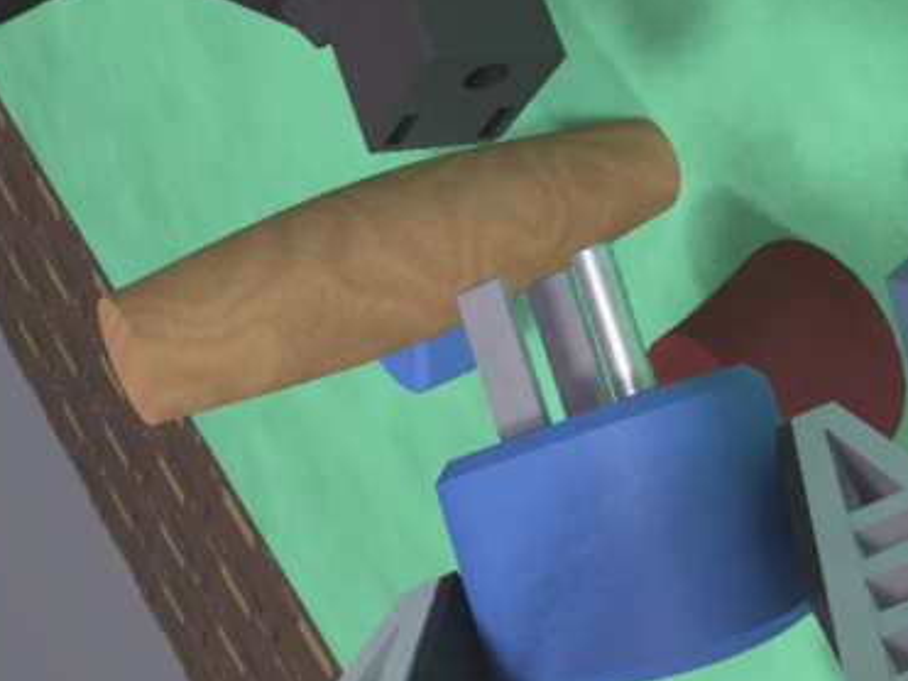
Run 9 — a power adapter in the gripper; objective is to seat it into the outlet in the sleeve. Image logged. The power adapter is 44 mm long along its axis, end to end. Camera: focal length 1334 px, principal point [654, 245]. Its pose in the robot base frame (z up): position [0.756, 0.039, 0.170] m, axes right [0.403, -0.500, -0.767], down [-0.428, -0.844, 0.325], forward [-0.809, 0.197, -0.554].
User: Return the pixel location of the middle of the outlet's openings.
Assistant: [466, 103]

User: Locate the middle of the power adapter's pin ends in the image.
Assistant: [549, 264]

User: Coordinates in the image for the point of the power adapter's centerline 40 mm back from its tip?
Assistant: [660, 614]

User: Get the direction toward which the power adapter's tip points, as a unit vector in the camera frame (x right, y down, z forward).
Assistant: [-0.31, -0.94, 0.13]

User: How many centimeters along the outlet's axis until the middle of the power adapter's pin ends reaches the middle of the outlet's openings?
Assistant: 2.24 cm

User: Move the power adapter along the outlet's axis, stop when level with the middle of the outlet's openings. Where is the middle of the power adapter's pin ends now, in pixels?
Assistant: [483, 94]

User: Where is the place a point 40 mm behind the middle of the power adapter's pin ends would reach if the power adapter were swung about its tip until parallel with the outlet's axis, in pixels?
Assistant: [680, 609]

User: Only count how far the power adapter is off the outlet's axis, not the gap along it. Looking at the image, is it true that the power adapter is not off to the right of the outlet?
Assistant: No

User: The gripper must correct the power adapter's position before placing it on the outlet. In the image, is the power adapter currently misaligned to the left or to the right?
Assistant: To the right

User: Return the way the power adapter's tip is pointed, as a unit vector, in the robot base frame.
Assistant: [0.17, 0.98, -0.14]

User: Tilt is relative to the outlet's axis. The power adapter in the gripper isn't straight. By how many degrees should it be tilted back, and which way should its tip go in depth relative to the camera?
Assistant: 9°, tip away from the camera

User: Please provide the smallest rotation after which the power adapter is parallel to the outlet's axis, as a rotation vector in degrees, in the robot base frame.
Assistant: [-1, 2, 10]

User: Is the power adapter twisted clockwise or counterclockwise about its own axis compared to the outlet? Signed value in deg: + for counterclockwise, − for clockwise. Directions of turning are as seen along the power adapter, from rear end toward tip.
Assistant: -22

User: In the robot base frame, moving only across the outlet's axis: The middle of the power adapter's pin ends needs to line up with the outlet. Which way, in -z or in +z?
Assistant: +z
